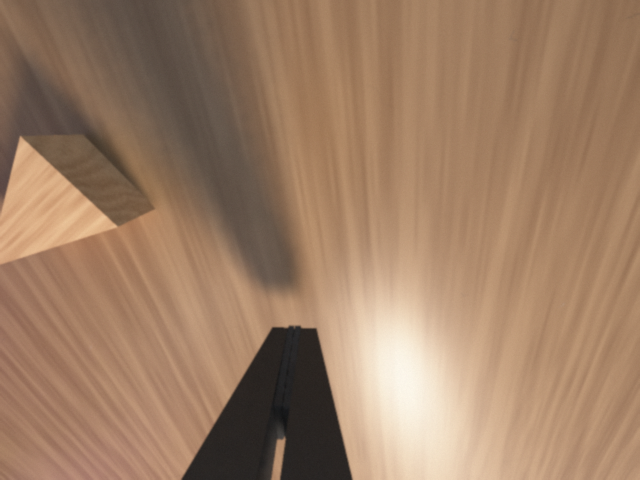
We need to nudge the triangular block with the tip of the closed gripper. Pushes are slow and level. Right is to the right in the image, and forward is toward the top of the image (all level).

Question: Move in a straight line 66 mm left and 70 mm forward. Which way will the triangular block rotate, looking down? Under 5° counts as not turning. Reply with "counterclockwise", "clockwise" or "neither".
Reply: counterclockwise

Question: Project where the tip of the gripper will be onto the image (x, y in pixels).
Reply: [47, 147]

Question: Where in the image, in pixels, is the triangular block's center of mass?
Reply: [70, 206]

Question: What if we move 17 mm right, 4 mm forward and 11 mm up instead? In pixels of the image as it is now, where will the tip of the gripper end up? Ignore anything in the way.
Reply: [341, 356]

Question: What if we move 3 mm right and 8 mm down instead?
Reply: [305, 325]
